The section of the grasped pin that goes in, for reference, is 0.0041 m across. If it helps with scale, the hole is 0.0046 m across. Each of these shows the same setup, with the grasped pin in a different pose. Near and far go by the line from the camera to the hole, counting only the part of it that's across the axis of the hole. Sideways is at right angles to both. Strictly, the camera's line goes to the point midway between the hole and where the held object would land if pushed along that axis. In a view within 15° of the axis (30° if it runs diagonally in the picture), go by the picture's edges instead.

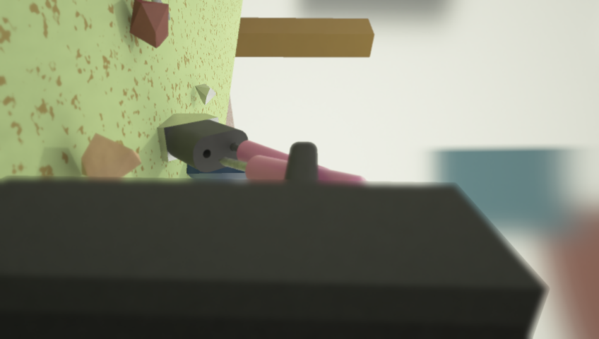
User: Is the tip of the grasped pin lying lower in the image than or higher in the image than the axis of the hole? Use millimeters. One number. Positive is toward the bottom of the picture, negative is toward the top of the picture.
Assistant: 0.3
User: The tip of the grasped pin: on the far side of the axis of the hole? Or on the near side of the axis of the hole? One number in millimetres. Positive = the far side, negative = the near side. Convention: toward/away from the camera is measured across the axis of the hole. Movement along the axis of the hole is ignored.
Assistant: 1.1
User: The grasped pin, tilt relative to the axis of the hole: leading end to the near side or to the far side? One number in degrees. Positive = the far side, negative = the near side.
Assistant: 8
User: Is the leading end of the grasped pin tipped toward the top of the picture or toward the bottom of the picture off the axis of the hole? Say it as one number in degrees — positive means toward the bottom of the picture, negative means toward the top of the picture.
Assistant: 5

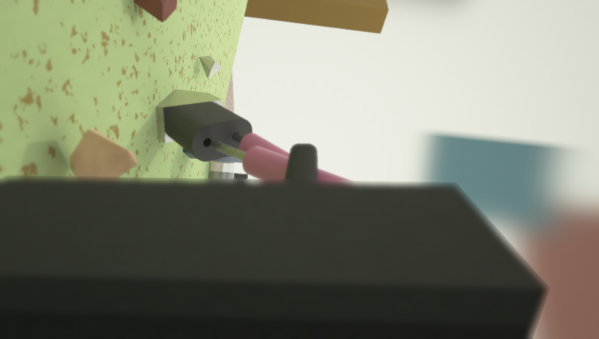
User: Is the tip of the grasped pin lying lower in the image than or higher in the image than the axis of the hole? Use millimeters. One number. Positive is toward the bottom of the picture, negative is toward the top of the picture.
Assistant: -0.8
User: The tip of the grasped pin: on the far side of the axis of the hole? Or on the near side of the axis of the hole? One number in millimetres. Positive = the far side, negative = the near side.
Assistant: 1.0
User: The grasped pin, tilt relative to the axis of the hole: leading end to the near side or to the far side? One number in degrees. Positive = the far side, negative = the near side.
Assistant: 5
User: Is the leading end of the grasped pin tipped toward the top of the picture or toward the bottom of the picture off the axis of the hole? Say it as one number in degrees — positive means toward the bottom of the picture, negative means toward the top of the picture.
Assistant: 7

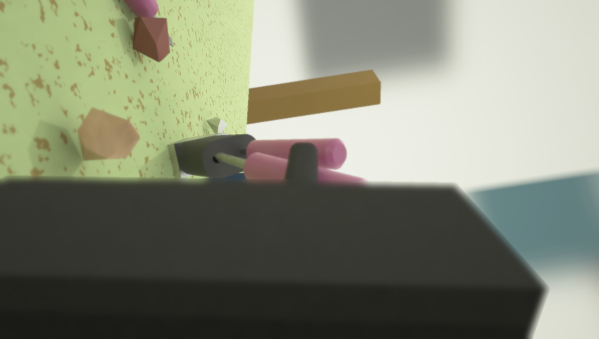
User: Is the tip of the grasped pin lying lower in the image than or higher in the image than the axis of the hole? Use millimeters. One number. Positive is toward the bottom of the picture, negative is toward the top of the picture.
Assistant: -1.7
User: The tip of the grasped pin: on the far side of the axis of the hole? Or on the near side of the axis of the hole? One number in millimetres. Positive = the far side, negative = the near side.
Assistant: -3.1
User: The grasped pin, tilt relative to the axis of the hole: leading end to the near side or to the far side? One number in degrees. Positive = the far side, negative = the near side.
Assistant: -2
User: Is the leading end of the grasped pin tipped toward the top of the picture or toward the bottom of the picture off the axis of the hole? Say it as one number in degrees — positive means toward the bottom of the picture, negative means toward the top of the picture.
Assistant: -8

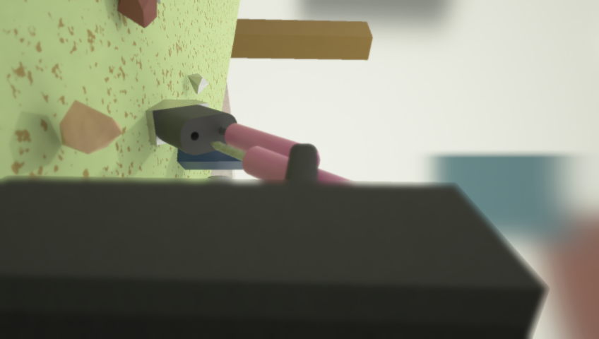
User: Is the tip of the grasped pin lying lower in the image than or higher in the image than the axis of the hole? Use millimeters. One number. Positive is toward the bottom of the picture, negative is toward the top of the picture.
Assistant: 0.0
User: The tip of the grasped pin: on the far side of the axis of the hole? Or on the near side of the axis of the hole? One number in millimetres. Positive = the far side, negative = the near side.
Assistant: 0.0
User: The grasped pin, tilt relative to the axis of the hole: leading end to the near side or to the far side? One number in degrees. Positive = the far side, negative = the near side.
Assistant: 0
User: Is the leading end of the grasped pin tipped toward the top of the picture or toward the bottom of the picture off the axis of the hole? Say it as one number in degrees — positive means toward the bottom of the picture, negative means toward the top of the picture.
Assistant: 0

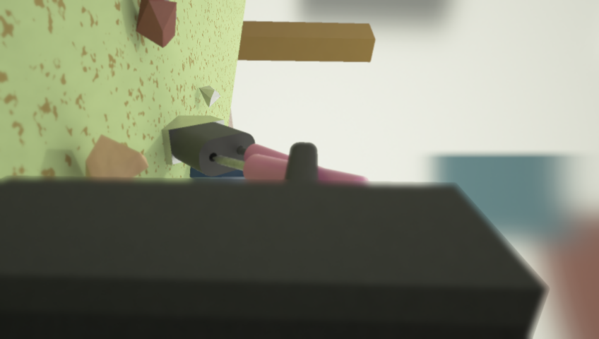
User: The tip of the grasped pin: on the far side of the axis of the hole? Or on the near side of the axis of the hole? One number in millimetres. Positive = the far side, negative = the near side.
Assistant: -1.3
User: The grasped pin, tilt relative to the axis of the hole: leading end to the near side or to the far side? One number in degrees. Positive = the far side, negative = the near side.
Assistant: 4
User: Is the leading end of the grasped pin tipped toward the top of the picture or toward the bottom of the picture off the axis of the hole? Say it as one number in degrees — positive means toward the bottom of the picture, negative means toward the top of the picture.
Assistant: 6

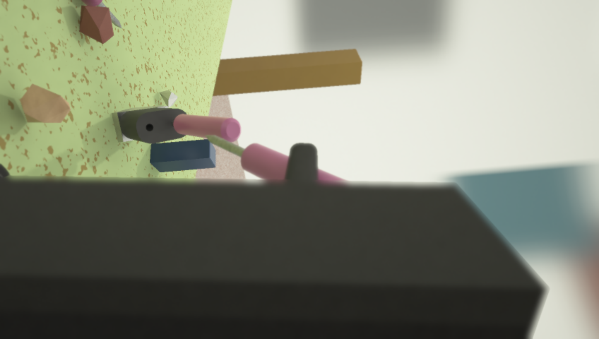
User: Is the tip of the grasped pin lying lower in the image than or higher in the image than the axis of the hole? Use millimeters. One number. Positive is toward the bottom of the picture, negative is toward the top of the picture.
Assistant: -0.2
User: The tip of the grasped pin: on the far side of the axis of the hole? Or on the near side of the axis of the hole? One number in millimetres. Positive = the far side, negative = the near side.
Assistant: -1.0
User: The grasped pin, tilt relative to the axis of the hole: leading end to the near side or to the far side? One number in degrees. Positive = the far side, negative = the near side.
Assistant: -6
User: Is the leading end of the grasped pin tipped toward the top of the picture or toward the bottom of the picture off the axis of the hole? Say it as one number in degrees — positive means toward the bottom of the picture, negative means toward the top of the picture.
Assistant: -10

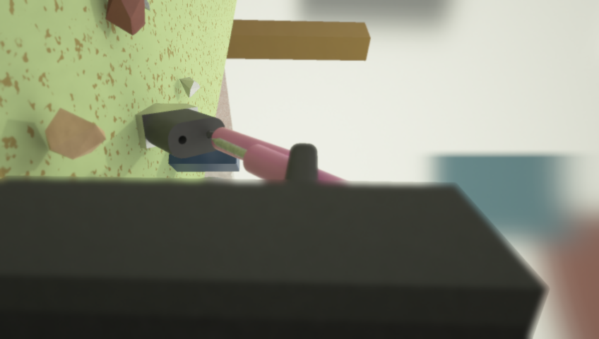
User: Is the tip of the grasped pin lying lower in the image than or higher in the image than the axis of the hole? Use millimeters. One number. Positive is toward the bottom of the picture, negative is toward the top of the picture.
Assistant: -6.0
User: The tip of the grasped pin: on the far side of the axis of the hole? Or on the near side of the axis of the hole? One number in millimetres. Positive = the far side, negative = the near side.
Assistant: 0.5
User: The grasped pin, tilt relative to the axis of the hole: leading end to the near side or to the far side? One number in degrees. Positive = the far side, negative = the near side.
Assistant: 0
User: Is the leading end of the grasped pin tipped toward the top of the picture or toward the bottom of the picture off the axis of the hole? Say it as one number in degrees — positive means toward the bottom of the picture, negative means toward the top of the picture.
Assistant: -2

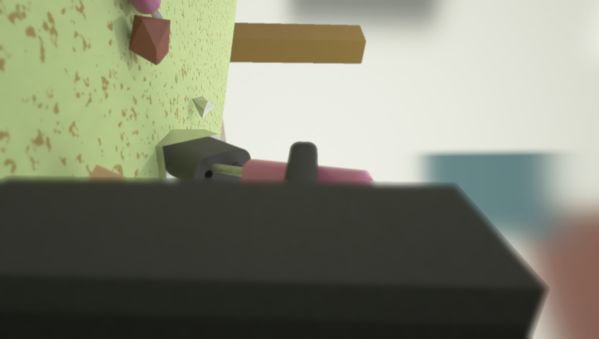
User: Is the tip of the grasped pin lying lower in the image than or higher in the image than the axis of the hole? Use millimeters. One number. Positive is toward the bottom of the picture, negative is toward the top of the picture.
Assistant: -3.2
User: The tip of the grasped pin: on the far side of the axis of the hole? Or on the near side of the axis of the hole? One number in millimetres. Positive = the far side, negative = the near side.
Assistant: -2.2
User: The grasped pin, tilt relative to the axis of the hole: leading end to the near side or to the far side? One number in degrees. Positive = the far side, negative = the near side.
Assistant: 5
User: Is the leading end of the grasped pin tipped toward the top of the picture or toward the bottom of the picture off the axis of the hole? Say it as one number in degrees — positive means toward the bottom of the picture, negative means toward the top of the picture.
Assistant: 9
